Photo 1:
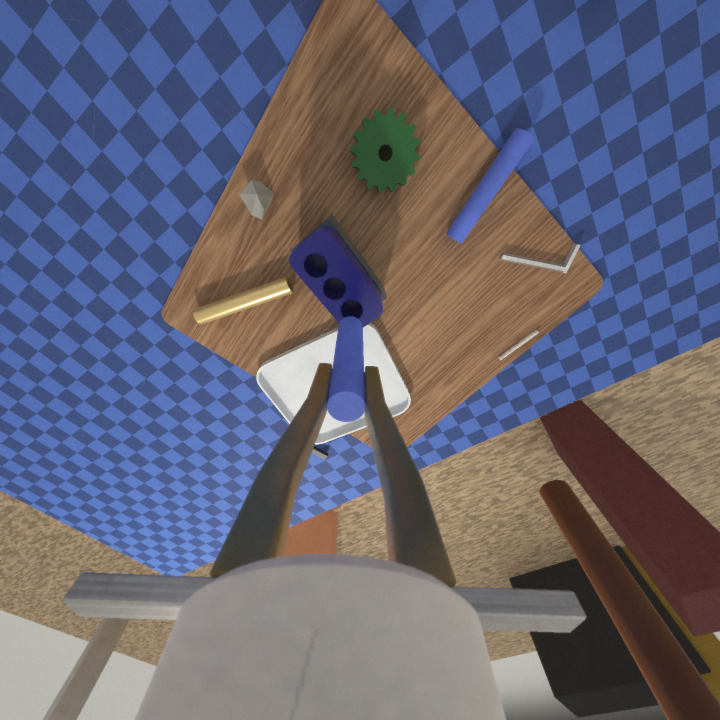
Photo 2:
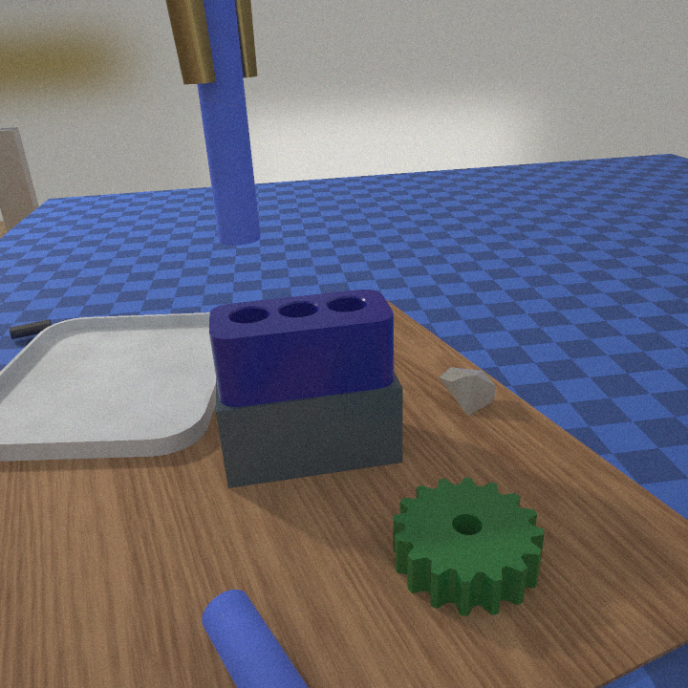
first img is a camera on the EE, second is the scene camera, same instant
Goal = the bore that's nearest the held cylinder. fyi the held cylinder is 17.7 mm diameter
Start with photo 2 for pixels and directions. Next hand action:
It's lined up and straight, so guide it straight in.
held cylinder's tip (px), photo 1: (350, 327)
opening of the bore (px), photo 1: (351, 310)
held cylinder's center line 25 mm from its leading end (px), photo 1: (349, 343)
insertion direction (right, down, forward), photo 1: [0.00, -0.49, 0.87]
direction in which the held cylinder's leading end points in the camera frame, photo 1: [0.00, -0.49, 0.87]
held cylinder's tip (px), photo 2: (240, 238)
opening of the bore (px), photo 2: (249, 314)
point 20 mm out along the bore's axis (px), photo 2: (244, 272)
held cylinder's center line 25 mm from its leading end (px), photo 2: (232, 180)
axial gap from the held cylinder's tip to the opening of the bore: 35 mm
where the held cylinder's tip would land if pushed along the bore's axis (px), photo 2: (249, 314)
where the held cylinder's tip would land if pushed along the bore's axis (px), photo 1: (351, 310)

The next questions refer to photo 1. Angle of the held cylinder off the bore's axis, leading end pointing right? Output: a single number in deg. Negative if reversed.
0
